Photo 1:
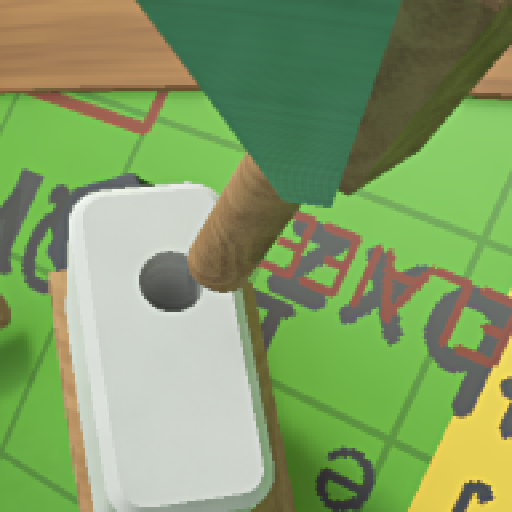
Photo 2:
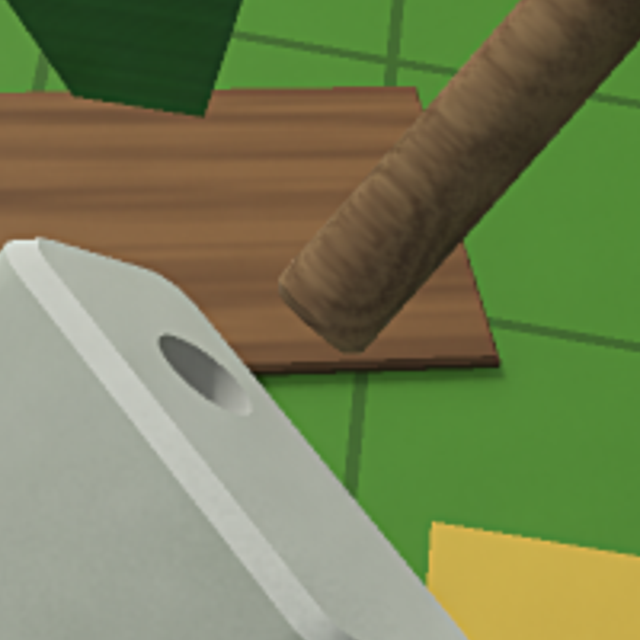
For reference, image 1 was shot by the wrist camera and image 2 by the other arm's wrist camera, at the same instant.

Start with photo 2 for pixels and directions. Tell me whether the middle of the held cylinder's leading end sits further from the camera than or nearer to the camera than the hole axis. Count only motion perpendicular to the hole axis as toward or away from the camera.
Further
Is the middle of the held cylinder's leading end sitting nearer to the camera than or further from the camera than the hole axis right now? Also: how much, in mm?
Further, 3.8 mm
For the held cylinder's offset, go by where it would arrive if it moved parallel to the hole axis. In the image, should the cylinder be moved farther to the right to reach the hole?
No
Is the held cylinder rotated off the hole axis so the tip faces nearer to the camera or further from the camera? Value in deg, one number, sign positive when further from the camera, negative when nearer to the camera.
-9.8
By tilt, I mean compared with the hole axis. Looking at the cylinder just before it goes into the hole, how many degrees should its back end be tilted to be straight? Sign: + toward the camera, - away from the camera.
+9.8°
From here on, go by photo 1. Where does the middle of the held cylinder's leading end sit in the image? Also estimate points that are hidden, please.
(217, 266)
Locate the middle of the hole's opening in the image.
(171, 281)
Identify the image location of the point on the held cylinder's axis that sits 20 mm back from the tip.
(264, 194)
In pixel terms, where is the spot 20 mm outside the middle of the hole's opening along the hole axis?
(188, 225)
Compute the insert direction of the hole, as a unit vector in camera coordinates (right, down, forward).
[-0.22, 0.24, 0.94]
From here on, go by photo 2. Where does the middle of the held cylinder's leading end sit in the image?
(312, 323)
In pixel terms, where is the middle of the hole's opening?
(205, 374)
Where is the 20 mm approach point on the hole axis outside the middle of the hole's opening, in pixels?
(360, 187)
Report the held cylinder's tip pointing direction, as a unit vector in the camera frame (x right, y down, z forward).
[-0.65, 0.72, 0.24]
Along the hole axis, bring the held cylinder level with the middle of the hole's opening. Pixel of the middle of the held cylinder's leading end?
(252, 396)
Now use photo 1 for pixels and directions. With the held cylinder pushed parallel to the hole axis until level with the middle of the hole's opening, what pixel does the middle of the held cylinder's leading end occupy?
(209, 286)
